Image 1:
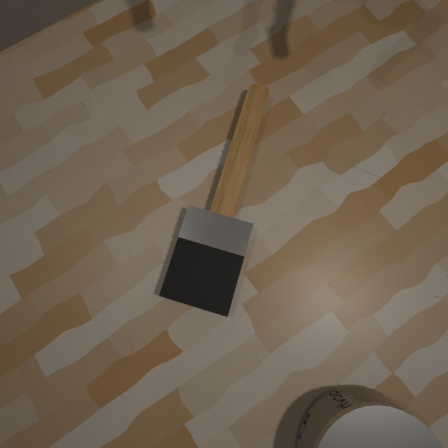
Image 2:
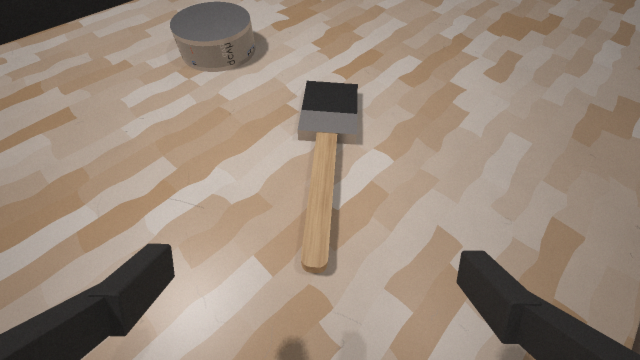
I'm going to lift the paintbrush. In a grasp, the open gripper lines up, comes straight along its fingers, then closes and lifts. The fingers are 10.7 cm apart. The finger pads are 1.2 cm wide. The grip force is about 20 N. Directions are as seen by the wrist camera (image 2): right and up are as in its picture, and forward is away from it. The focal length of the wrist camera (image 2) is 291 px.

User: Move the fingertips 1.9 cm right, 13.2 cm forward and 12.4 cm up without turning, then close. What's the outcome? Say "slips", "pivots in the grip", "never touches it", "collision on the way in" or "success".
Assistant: never touches it

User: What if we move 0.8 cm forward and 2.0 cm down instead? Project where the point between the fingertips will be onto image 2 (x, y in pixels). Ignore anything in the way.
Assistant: [316, 307]

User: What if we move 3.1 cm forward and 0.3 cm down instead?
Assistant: [317, 251]

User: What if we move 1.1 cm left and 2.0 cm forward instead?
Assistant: [291, 251]

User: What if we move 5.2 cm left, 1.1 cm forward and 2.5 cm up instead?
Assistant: [189, 197]
